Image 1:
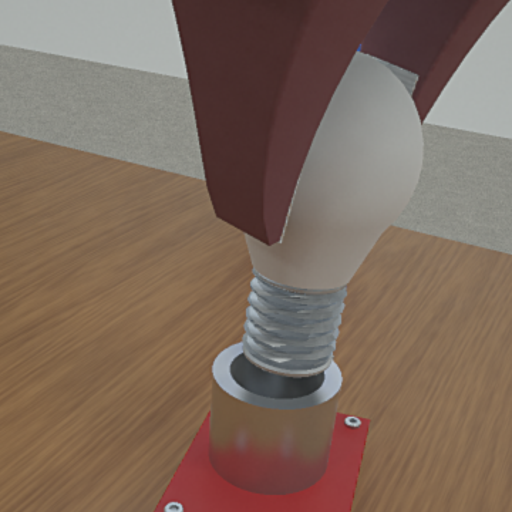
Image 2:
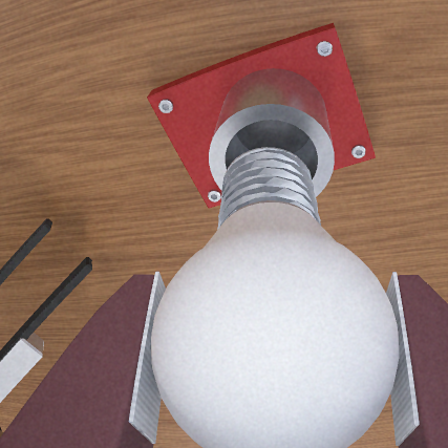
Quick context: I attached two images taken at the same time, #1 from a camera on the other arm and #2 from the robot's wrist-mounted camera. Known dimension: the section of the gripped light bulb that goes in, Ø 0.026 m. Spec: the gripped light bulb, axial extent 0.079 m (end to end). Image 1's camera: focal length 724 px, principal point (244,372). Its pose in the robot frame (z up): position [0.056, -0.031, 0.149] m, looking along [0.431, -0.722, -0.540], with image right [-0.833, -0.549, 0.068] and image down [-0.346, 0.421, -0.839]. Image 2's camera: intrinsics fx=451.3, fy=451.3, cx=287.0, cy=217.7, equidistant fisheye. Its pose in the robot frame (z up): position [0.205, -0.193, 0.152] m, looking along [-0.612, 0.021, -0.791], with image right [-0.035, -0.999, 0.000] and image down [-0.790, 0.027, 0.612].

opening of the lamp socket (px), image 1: (277,371)
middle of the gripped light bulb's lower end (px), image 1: (286,355)
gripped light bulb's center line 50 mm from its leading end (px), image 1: (317,176)
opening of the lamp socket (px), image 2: (271,161)
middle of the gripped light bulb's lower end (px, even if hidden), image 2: (267,184)
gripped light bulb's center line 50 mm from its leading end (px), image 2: (273,326)
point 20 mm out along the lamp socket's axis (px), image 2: (269,201)
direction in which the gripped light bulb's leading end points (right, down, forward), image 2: [-0.06, -0.63, 0.78]
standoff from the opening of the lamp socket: 7.2 mm
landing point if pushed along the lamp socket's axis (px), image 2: (268,170)
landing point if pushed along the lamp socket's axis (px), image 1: (284,376)
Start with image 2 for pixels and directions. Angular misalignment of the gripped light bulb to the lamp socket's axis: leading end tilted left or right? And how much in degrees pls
left, 3 degrees
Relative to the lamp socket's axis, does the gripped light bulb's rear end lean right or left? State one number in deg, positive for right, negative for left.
+3
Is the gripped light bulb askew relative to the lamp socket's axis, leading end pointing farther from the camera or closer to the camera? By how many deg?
closer, 1 degree
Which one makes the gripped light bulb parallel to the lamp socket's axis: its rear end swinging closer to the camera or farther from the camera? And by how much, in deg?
closer, 1 degree
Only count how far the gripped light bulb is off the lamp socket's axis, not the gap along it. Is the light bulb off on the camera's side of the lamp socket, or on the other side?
the other side
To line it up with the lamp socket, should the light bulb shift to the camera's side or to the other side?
the camera's side
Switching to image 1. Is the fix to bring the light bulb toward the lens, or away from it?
Away from the lens, 2.3 mm.
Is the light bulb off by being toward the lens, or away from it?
Toward the lens, 2.3 mm.
